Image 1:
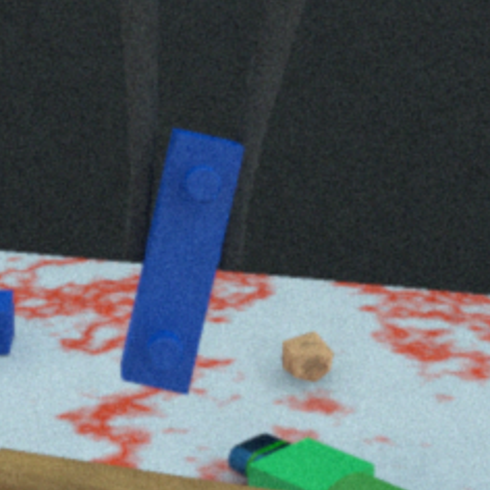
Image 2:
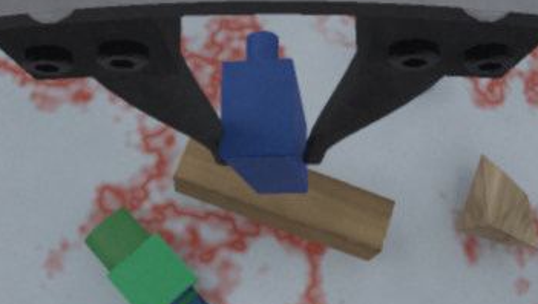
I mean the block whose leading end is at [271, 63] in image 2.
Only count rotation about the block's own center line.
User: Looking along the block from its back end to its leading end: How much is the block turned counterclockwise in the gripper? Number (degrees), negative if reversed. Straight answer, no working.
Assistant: 6.5
